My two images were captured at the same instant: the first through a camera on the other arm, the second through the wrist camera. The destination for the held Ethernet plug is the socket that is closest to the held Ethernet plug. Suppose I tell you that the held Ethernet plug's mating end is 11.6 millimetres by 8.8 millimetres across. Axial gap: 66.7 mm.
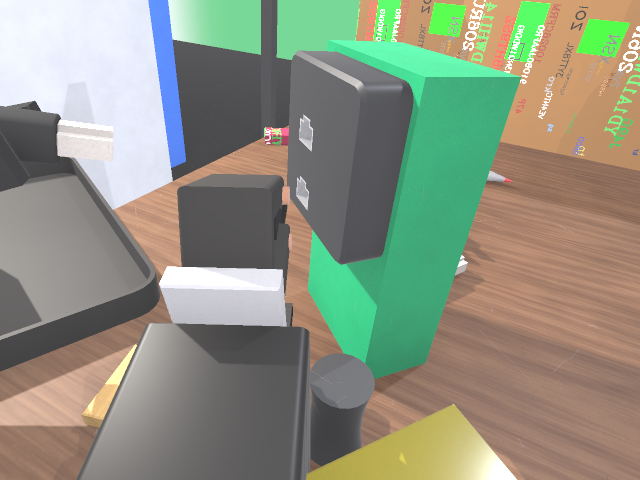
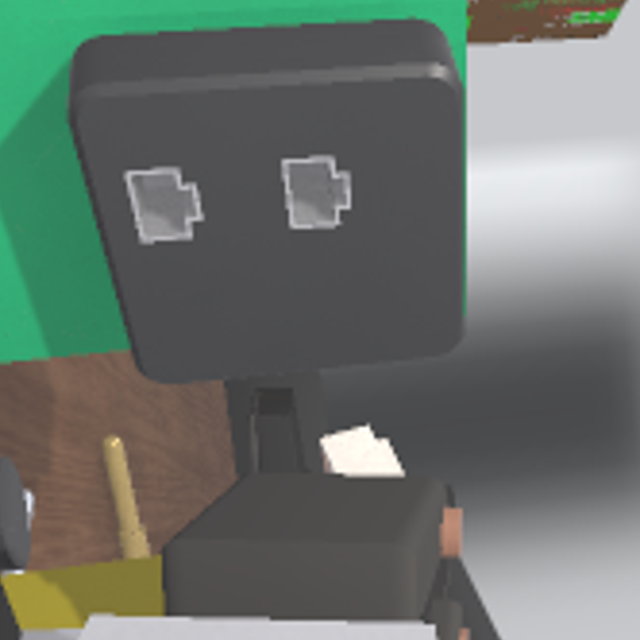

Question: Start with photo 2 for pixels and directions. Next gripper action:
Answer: Swing the held Ethernet plug's tail end 11° left, pivoting on its tip. Move the held Ethernet plug 0.9 mm right and 2.5 mm away from the camera. Then guide it straight in.
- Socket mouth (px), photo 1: x=305, y=134
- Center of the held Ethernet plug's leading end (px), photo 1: x=113, y=145
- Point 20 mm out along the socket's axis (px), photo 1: x=254, y=137
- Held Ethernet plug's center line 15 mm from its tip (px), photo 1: x=59, y=139
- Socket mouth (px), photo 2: x=311, y=193
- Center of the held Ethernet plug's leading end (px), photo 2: x=348, y=461
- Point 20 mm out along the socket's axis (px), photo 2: x=323, y=264
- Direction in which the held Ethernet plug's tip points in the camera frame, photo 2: [-0.41, -0.70, 0.58]
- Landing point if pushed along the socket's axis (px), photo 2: x=304, y=181
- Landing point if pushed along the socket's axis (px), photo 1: x=303, y=134
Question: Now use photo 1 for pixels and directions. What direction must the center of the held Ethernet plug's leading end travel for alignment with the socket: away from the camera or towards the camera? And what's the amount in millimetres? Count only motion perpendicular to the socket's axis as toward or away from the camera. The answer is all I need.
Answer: 2.6 mm towards
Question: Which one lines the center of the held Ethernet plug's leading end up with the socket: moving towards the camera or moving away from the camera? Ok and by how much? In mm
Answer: 2.6 mm towards
